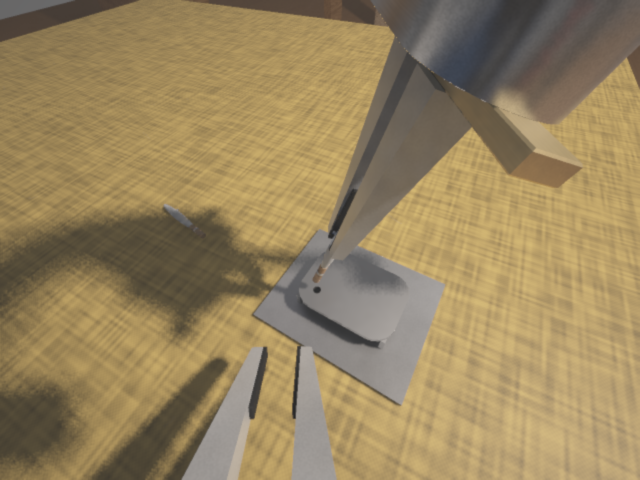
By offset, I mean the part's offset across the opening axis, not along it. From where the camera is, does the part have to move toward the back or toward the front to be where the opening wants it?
front

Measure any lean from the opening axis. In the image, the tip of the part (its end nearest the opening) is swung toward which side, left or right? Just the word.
left

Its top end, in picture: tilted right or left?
right
